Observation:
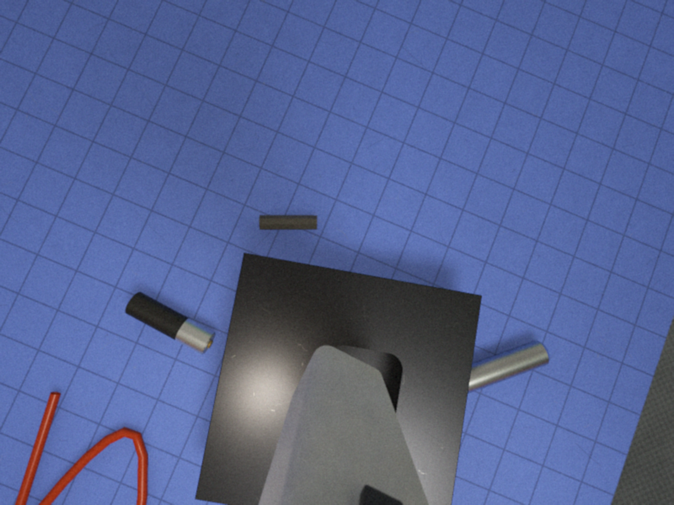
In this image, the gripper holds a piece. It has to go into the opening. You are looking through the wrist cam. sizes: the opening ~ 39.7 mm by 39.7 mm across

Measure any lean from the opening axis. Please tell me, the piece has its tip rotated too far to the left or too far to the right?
Too far to the right.

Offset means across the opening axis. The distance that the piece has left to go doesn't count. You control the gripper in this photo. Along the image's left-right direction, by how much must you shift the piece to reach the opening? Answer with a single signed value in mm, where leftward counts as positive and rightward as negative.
-13.4 mm

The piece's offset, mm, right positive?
-13.4 mm

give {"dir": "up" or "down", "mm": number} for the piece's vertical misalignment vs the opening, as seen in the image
{"dir": "up", "mm": 3.1}

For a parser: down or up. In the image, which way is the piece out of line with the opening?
up

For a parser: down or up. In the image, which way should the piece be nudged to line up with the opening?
down

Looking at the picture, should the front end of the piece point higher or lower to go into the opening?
lower

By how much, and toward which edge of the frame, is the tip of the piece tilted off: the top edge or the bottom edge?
5° toward the top edge

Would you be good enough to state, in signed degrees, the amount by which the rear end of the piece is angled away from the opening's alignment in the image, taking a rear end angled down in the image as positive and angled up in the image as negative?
+5°

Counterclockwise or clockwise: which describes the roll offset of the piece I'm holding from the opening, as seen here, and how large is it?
Clockwise, 16°.
